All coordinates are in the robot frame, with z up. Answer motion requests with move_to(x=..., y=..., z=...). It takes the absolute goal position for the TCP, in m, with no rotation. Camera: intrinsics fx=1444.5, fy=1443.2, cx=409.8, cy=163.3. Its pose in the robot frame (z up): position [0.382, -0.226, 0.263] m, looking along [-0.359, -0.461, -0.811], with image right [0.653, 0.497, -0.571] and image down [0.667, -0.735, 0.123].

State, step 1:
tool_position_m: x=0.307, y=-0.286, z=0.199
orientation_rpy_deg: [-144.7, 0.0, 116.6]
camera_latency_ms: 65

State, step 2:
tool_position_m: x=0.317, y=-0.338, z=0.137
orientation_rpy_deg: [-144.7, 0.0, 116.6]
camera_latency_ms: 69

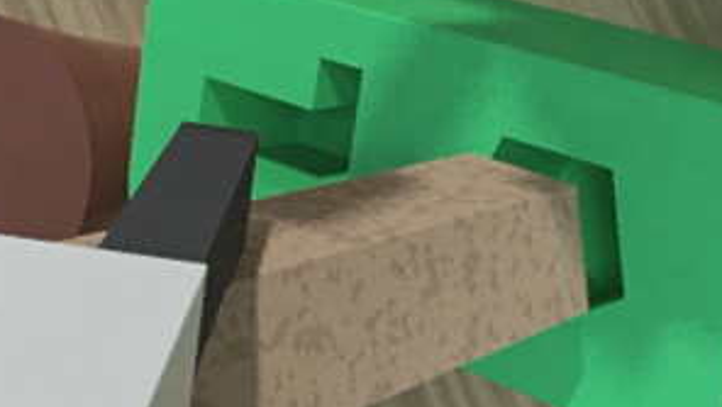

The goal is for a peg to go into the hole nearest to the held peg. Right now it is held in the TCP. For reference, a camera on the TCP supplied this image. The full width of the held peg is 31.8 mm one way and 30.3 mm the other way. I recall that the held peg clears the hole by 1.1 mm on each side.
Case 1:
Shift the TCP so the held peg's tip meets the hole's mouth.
move_to(x=0.316, y=-0.339, z=0.124)
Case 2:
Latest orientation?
[-144.7, 0.0, 116.6]
